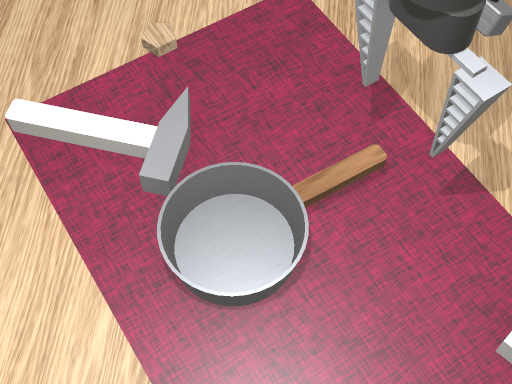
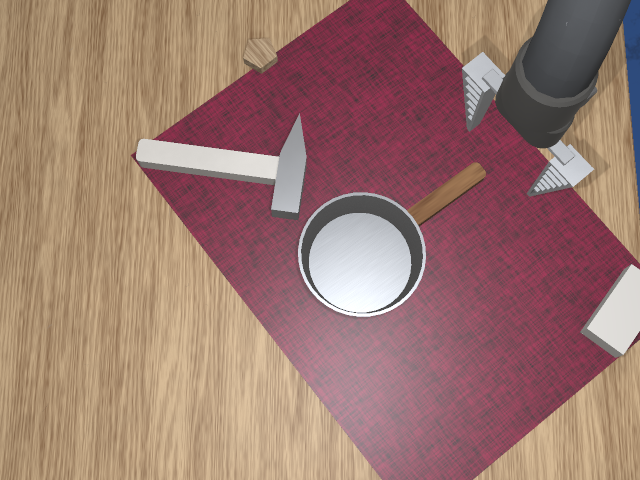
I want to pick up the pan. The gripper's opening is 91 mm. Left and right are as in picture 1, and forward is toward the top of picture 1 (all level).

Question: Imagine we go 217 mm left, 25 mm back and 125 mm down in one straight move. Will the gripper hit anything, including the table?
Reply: Yes.
